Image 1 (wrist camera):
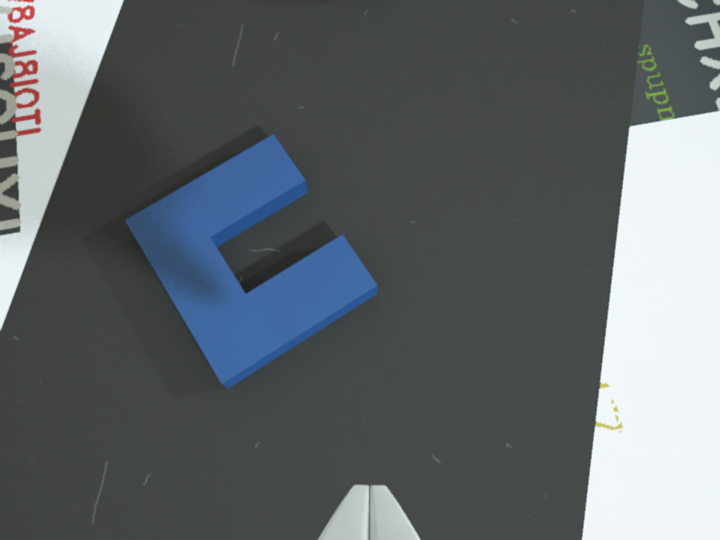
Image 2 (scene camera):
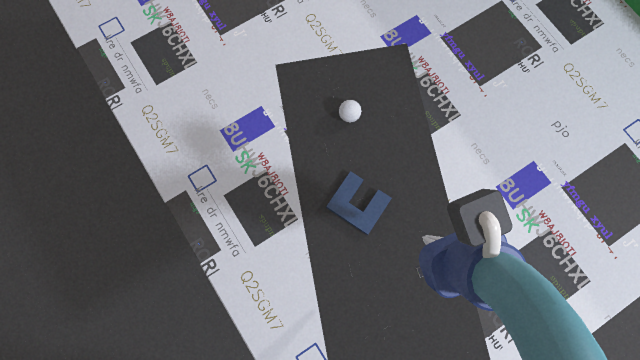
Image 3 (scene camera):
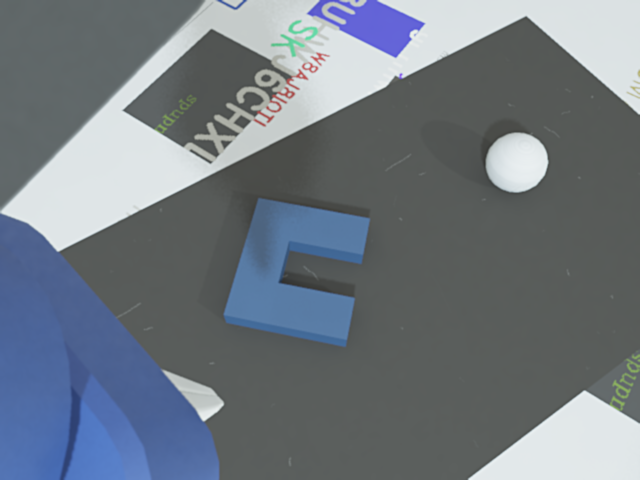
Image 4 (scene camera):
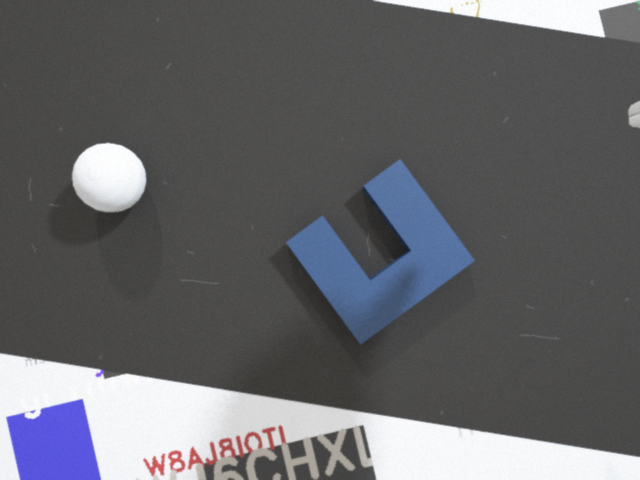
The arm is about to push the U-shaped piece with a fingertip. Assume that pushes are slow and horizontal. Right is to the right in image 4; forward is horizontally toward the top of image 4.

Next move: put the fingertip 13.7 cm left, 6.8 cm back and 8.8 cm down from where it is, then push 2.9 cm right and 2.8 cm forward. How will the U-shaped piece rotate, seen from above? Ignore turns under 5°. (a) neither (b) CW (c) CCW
b
